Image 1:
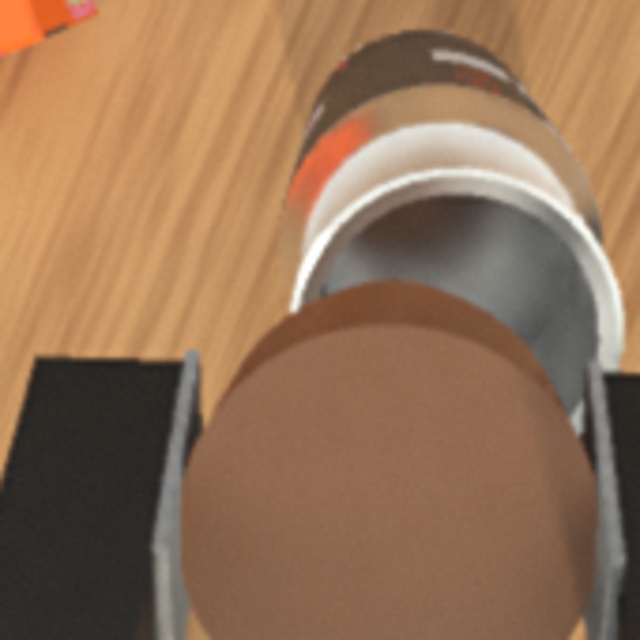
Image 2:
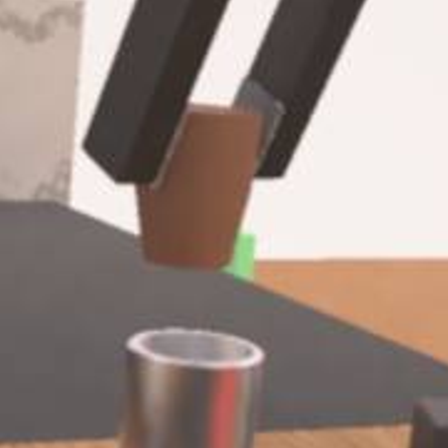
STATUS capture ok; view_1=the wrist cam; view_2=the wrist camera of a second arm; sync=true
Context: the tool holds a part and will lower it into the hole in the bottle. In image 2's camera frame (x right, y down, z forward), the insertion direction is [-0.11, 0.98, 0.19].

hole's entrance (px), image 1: [456, 335]
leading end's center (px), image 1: [392, 397]
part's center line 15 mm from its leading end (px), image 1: [390, 473]
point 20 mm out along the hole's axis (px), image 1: [471, 414]
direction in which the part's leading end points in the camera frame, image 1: [0.01, -0.12, 0.99]
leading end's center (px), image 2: [186, 260]
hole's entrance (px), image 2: [196, 346]
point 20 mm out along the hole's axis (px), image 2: [207, 227]
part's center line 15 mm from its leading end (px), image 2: [194, 167]
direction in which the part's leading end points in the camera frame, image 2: [-0.10, 0.98, 0.20]
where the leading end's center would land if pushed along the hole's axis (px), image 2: [178, 350]
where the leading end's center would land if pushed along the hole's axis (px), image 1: [390, 339]
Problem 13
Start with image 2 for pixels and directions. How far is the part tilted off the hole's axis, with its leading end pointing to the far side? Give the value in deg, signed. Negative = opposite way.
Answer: 1
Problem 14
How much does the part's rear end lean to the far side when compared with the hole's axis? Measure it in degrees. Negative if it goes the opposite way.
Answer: -1
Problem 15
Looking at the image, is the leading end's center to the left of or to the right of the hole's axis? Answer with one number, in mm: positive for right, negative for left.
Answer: -2.9
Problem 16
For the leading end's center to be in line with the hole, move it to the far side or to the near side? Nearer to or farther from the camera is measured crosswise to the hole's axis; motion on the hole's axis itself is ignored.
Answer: far side
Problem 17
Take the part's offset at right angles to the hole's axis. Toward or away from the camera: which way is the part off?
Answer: Toward the camera
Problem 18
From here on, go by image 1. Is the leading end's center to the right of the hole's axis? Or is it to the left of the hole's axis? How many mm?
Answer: 4.4 mm left
